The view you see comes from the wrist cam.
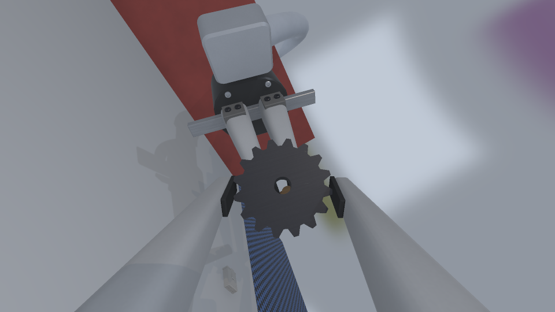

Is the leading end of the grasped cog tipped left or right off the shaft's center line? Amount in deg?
0°
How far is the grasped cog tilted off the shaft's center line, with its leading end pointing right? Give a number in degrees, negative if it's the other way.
0
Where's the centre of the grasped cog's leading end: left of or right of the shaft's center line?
left
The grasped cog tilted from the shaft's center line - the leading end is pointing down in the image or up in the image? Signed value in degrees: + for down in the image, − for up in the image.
-6
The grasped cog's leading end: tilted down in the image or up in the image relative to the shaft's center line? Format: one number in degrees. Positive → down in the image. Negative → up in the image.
-6
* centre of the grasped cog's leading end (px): [282, 187]
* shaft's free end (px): [288, 192]
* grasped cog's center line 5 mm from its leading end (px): [282, 186]
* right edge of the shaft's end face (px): [294, 192]
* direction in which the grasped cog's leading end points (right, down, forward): [0.01, 0.26, 0.97]
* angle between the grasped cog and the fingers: 38°
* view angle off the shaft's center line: 11°
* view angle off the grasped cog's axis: 7°
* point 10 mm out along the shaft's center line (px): [289, 187]
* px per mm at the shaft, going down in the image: 2.0
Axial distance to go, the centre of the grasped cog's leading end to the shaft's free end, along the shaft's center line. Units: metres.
Hard to tell when looking along the axis: roughly 0.0000 to 0.0080 m. A look from the side would help.
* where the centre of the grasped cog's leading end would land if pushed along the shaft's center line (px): [282, 189]
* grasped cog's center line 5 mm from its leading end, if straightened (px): [282, 185]
